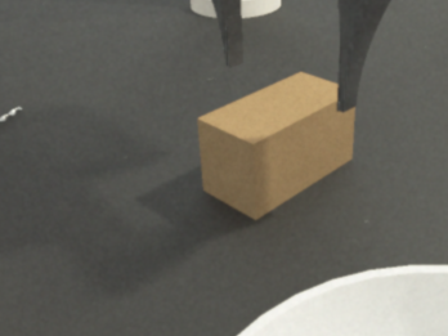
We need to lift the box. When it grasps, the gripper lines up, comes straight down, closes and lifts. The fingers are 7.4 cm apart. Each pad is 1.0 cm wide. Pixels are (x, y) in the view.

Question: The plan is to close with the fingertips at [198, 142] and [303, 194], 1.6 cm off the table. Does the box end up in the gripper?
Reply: Yes.
